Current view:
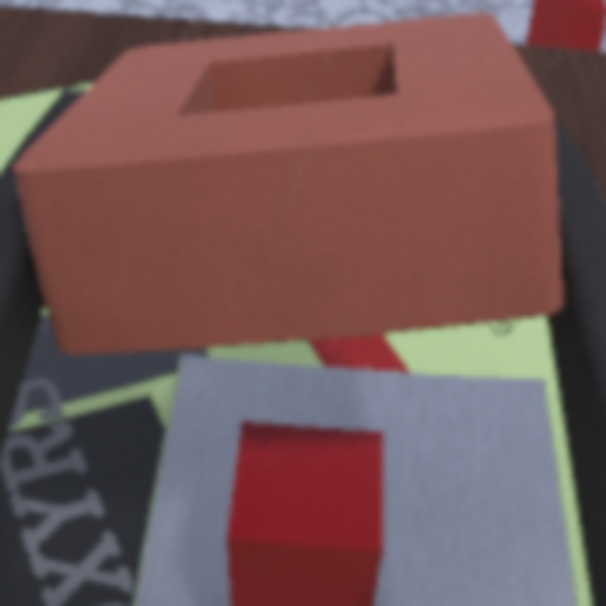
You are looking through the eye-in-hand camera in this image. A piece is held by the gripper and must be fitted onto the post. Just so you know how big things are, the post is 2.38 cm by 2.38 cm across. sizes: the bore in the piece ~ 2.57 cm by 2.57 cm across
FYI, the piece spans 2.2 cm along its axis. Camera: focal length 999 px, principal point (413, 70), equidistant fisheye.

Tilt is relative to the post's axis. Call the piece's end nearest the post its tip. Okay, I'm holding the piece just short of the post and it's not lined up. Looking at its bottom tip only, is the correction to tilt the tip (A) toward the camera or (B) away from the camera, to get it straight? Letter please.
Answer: B

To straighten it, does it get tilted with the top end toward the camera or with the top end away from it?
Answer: Top toward

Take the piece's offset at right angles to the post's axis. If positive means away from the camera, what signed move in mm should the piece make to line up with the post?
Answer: -7 mm

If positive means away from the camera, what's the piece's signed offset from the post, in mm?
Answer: +7 mm

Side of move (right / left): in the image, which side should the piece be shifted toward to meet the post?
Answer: Right

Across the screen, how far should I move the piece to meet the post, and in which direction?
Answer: 1 mm to the right

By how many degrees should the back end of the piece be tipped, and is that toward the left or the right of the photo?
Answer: 11°, toward the right.

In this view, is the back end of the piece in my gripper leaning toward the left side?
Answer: Yes

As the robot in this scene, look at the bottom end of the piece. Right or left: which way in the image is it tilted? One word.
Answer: right
